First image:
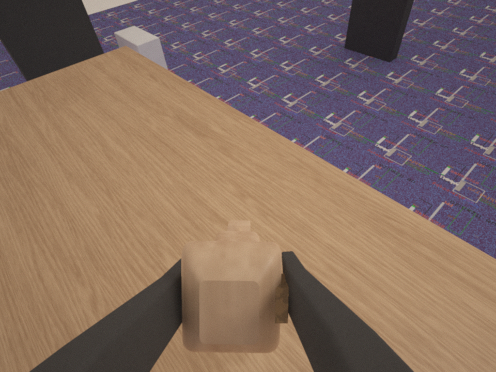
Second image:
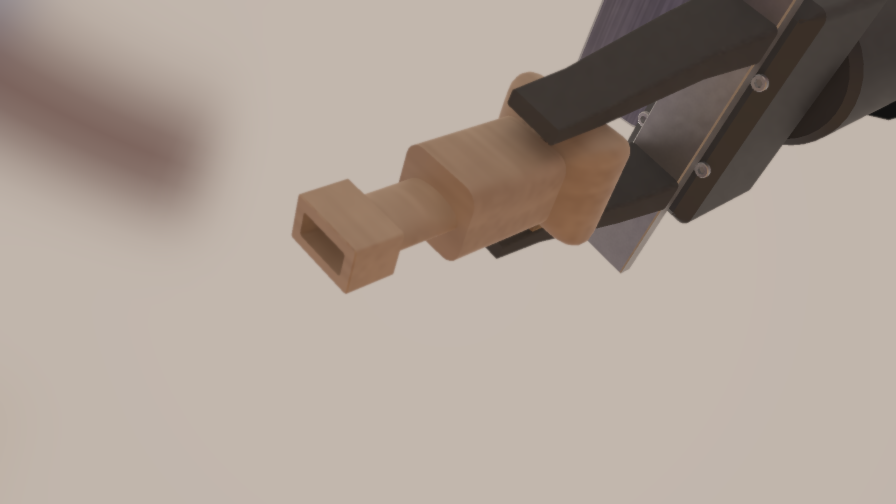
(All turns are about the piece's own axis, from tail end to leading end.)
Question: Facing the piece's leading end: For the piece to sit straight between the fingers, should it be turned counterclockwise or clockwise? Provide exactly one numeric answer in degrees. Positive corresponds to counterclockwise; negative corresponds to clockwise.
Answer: -5
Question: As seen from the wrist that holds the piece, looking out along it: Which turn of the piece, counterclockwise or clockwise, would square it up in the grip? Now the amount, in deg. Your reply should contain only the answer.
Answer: 5° counterclockwise
